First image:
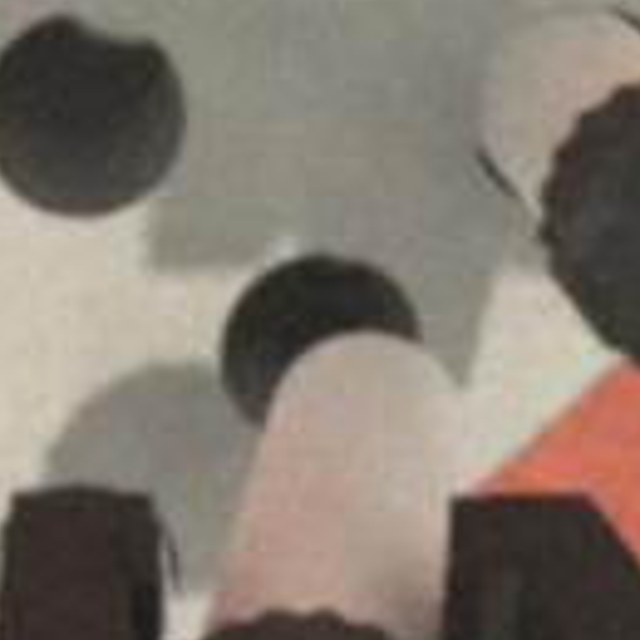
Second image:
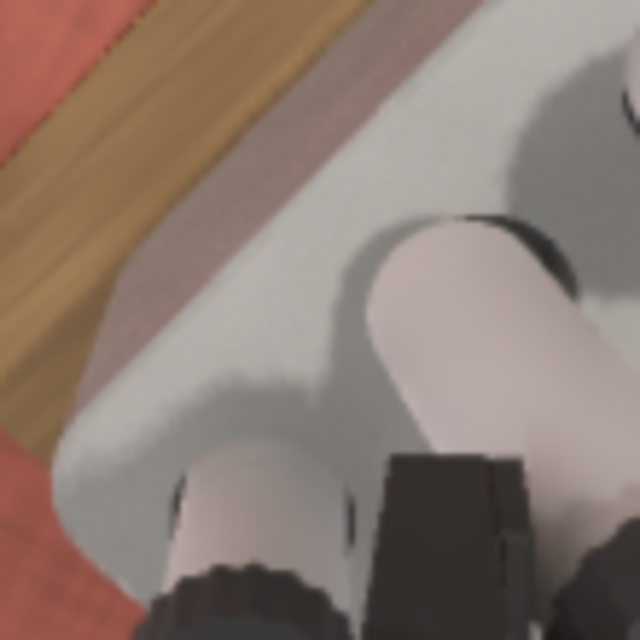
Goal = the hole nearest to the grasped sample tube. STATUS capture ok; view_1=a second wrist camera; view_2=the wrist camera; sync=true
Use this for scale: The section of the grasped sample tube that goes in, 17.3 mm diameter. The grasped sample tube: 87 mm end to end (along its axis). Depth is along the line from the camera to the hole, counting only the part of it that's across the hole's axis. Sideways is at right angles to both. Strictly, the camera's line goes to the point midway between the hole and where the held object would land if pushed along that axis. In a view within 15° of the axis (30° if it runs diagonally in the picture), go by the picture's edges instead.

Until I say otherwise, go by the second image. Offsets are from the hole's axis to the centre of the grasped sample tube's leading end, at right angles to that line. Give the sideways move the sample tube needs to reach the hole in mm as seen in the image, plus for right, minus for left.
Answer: +2.7 mm

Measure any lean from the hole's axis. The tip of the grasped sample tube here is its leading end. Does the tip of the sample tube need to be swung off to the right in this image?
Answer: Yes.

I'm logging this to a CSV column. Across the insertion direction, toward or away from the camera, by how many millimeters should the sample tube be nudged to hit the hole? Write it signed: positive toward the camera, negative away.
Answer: -3.8

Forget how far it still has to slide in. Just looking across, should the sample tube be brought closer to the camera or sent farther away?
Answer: farther away

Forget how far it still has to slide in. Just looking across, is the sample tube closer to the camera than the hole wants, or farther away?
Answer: closer

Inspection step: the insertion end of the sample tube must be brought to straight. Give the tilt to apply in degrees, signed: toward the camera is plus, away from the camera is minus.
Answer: -3°

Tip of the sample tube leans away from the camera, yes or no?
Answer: No

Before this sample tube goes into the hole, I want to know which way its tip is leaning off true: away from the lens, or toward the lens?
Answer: Toward the lens
